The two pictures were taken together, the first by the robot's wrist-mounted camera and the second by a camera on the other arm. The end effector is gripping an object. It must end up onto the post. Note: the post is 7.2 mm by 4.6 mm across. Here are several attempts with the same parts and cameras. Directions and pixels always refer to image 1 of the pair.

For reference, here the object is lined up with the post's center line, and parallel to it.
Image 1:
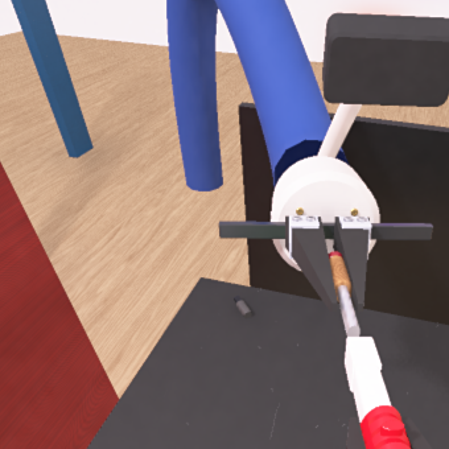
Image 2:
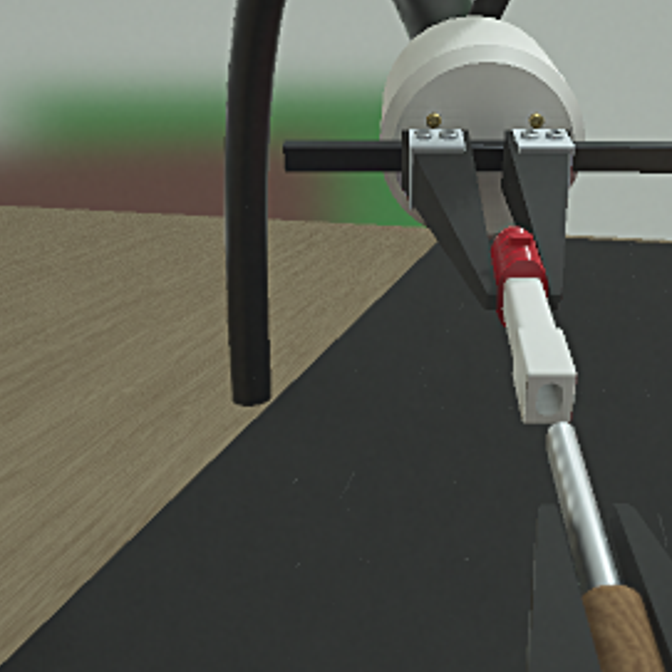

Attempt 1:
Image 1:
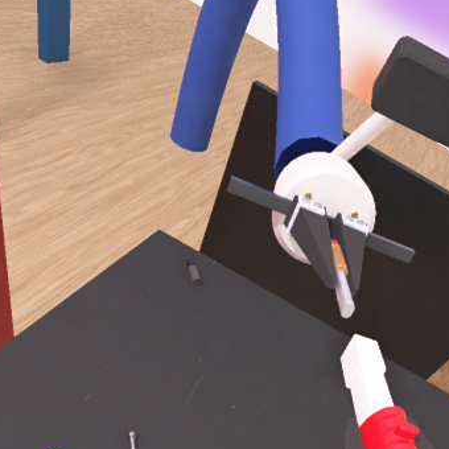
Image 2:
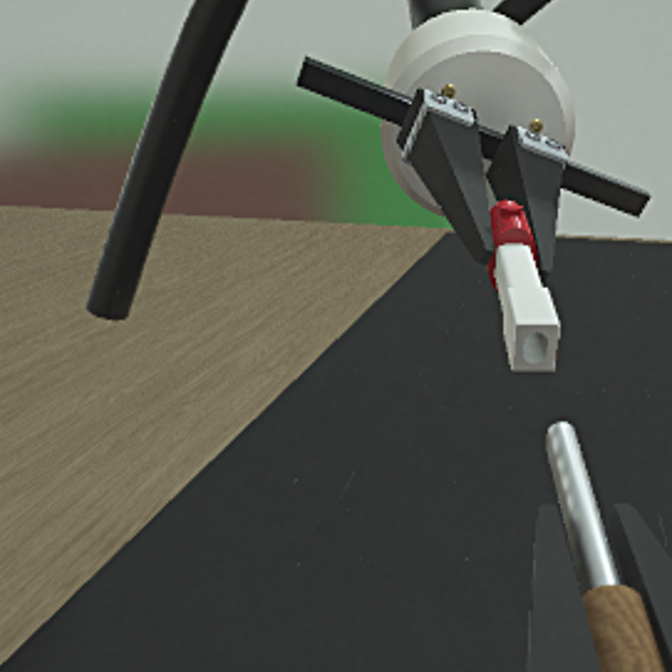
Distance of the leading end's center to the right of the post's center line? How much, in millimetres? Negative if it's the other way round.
0.0
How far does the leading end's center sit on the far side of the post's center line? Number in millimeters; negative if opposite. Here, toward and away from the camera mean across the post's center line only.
0.1
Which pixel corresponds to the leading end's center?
[358, 350]
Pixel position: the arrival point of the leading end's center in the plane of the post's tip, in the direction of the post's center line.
[347, 310]
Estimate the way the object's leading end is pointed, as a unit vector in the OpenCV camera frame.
[-0.04, -0.47, 0.88]

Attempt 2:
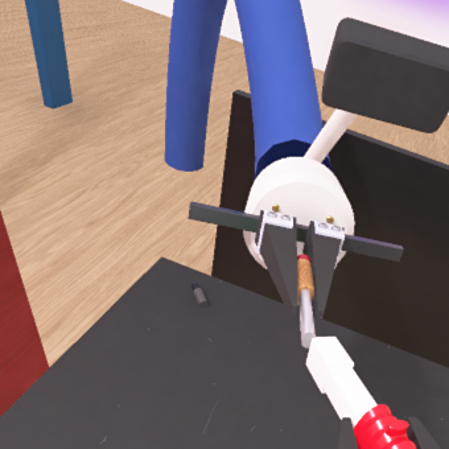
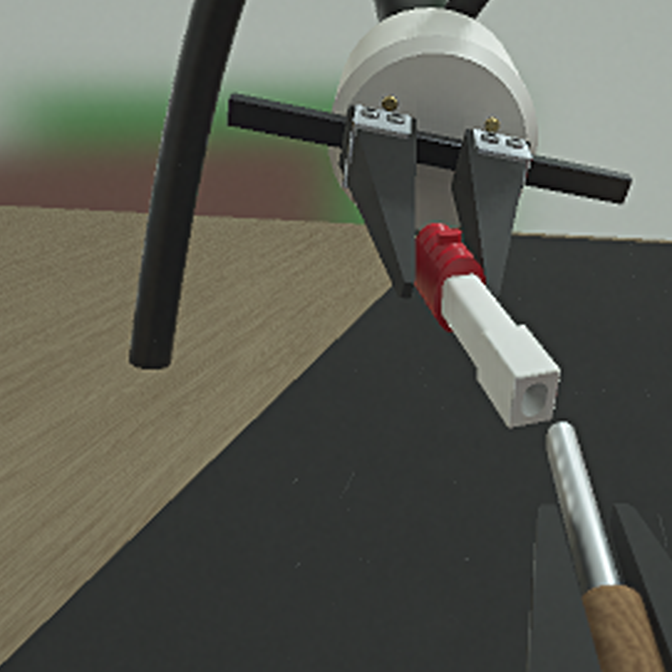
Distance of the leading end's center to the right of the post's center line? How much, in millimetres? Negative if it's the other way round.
3.9
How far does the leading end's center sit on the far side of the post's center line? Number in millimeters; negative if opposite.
-0.9
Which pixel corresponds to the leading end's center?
[320, 350]
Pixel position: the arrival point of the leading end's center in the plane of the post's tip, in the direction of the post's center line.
[318, 337]
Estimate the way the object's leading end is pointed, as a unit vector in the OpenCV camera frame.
[-0.34, -0.48, 0.80]

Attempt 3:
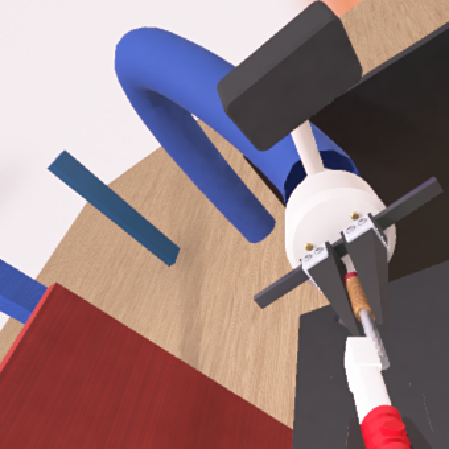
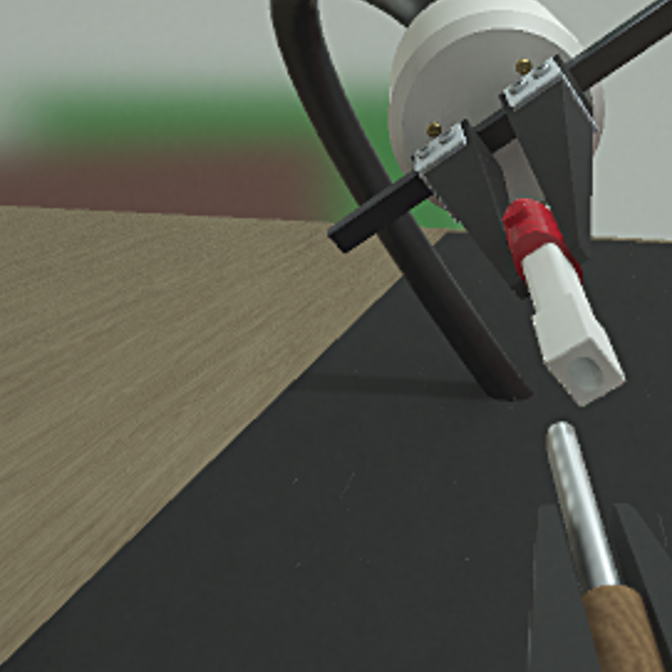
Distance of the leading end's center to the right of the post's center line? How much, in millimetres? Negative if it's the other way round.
-7.0
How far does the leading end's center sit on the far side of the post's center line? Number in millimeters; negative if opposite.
-10.5
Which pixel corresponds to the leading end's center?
[358, 350]
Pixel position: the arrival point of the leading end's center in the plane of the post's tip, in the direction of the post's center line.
[357, 346]
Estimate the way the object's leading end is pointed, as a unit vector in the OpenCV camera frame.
[-0.04, -0.47, 0.88]

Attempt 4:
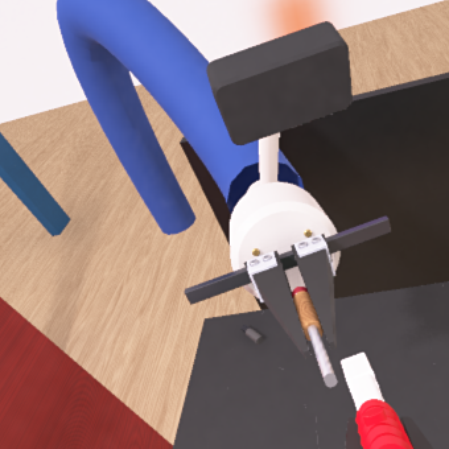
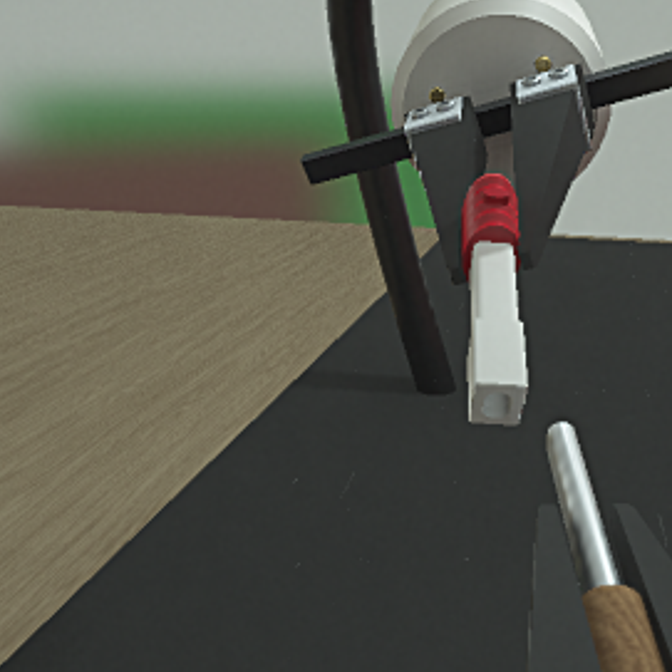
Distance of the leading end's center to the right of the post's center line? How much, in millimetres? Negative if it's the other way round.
10.8
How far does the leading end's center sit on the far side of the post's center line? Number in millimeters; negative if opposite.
-3.6
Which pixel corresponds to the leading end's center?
[357, 369]
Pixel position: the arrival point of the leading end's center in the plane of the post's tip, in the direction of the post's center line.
[354, 363]
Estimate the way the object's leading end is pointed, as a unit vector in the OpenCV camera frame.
[-0.03, -0.25, 0.97]

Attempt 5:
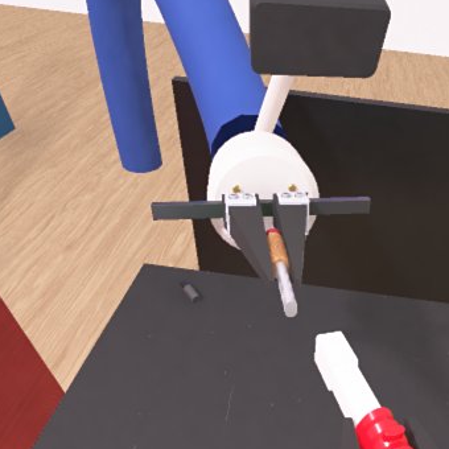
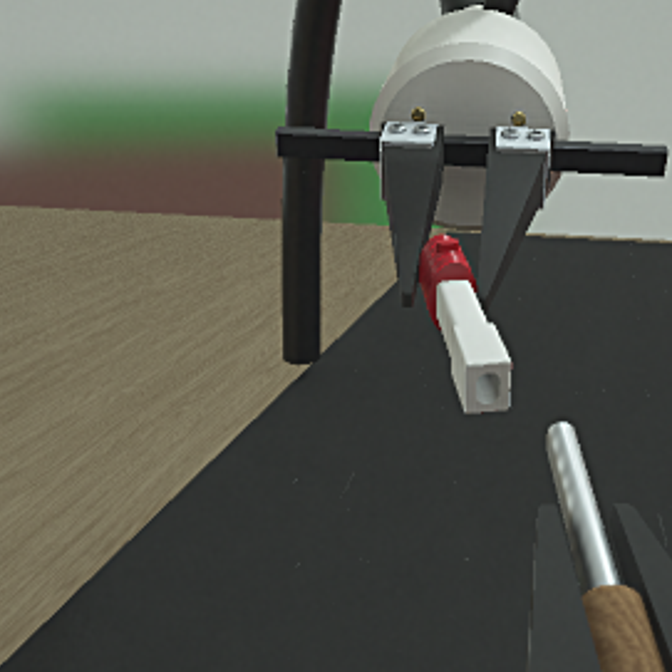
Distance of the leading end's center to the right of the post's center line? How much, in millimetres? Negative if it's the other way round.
8.9
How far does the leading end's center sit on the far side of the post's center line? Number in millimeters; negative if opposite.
6.5
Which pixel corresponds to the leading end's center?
[327, 345]
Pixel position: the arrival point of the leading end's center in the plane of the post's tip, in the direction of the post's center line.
[317, 315]
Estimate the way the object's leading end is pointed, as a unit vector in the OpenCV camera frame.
[-0.29, -0.53, 0.79]
